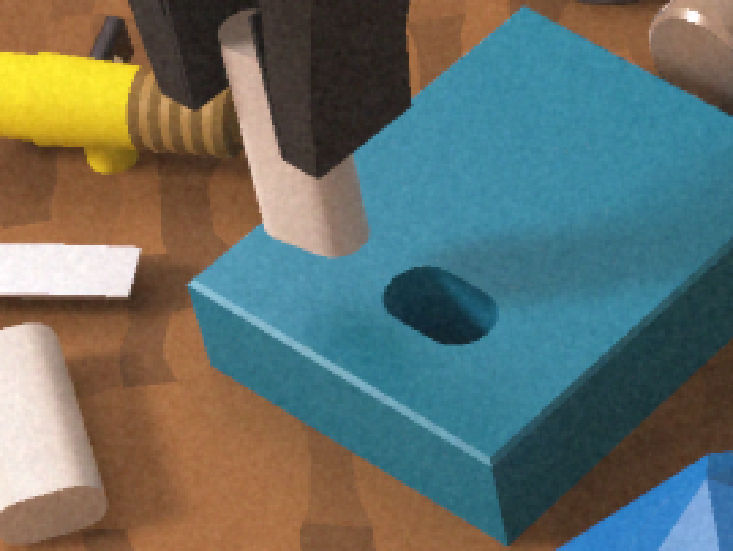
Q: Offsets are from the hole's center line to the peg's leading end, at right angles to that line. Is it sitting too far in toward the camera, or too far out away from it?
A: Too far out away from it

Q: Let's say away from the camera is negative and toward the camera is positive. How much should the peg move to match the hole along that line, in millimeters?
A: +7.1 mm

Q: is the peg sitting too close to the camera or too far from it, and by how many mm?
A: too far from the camera, 7.1 mm

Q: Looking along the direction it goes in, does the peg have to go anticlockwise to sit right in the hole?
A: No

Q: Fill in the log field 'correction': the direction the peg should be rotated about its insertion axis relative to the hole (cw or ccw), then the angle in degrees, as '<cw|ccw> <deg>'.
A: cw 9.2

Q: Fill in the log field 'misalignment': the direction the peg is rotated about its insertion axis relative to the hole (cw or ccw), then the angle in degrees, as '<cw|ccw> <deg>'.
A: ccw 9.2

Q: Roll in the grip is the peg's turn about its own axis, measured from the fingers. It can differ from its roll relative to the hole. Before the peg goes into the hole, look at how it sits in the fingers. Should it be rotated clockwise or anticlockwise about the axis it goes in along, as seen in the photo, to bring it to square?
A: It should be rotated clockwise.

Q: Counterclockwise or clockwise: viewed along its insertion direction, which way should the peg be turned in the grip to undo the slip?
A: It should be turned clockwise in the grip.

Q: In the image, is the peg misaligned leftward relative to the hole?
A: Yes

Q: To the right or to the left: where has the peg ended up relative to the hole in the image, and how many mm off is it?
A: To the left, 14.9 mm
